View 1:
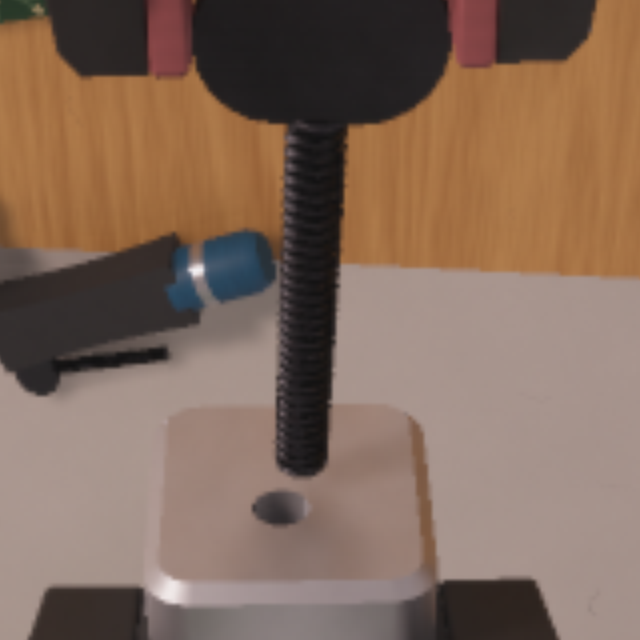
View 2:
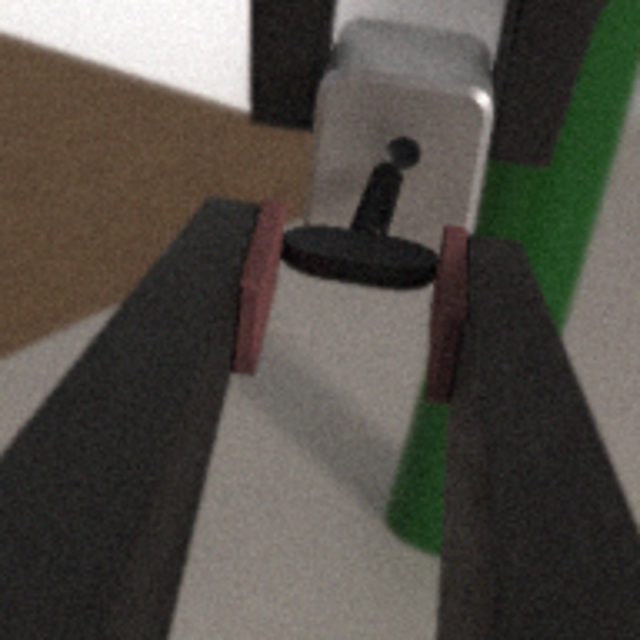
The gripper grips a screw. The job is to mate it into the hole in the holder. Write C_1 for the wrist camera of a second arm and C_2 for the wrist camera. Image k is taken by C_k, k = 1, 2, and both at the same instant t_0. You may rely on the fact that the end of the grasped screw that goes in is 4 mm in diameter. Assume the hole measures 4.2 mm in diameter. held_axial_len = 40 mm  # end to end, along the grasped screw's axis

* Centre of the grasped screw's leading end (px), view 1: [301, 461]
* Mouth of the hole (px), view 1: [281, 507]
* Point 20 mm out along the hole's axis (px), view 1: [276, 267]
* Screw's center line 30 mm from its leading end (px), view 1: [317, 102]
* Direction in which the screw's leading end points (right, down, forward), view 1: [-0.02, 0.63, 0.78]
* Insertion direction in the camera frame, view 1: [0.02, 0.72, 0.69]
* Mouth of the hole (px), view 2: [403, 153]
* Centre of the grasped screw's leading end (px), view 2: [387, 177]
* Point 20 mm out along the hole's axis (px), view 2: [395, 216]
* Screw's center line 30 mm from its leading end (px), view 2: [363, 245]
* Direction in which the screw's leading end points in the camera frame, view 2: [0.09, -0.32, 0.94]
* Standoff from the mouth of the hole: 2.4 mm
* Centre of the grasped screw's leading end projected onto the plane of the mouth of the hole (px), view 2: [388, 170]
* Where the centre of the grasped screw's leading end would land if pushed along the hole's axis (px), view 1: [301, 487]
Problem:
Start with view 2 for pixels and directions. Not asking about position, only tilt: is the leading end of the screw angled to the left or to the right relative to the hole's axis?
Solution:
Right
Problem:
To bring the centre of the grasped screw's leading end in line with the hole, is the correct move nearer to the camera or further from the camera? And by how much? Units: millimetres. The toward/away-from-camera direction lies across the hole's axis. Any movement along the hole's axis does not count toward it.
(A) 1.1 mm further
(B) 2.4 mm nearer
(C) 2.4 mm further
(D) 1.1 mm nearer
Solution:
B
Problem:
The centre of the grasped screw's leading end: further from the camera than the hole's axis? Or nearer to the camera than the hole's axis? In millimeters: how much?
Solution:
Further, 2.4 mm
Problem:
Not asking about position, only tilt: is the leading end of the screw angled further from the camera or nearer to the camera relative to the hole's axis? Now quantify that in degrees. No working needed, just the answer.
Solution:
Further, 7°
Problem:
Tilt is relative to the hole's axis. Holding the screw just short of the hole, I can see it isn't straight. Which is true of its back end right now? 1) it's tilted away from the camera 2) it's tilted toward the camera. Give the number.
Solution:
2
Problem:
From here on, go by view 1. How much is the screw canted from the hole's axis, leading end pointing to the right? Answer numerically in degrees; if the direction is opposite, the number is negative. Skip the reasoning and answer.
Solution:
-2
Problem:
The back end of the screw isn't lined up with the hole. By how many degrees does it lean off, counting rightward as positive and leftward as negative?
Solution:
+2°
